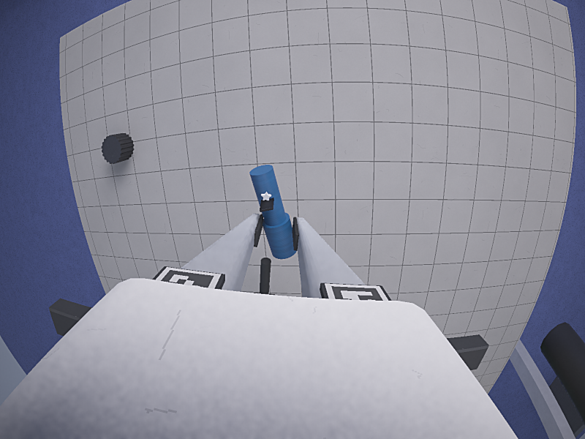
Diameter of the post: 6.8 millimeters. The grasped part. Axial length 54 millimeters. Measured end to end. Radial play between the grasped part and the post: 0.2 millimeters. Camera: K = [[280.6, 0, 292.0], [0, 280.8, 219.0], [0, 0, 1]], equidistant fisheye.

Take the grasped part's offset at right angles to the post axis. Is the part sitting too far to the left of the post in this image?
No
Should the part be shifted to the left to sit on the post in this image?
Yes
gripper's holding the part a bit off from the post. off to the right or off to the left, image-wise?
to the right
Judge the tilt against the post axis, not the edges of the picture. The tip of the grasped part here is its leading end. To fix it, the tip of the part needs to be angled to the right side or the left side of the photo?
It needs to be angled to the left side.
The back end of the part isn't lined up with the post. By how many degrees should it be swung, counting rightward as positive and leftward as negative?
+18°
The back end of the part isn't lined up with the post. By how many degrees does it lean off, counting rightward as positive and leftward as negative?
-18°
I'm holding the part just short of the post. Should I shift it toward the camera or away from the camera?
I should shift it away from the camera.
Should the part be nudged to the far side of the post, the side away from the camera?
Yes
